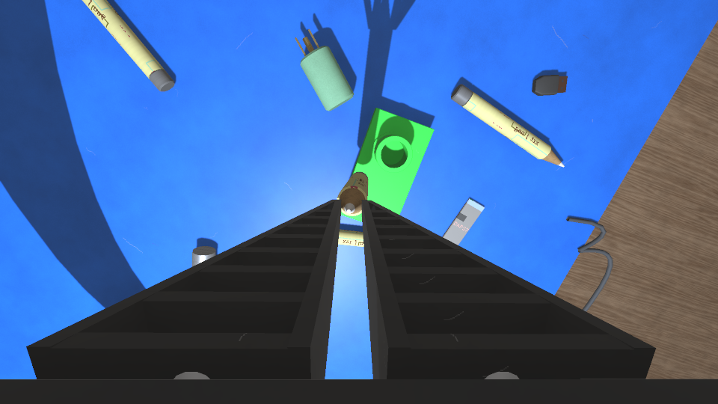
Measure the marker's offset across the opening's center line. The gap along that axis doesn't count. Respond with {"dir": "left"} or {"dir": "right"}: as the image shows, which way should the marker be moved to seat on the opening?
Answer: {"dir": "right"}
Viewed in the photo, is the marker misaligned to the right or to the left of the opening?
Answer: Left
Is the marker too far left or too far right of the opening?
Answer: left
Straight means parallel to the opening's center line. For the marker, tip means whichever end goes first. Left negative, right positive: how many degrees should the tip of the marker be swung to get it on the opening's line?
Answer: -3°
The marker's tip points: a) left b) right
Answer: b
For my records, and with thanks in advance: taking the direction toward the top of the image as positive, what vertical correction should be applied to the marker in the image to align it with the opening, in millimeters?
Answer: +22 mm
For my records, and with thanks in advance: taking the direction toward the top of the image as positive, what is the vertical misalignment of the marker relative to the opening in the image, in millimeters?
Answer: -22 mm
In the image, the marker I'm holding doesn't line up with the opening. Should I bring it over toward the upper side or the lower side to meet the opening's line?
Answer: upper
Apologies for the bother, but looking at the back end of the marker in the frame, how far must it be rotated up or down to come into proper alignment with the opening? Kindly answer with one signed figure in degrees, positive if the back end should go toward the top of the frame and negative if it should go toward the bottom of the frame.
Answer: -6°
